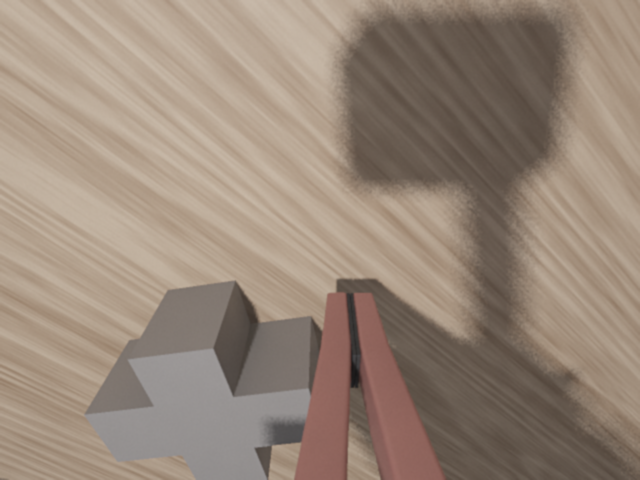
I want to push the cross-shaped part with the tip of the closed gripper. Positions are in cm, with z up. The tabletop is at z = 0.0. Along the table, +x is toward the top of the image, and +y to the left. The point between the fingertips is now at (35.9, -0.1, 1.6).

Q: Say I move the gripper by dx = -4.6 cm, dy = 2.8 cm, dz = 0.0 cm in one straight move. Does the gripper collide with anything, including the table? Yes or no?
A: Yes
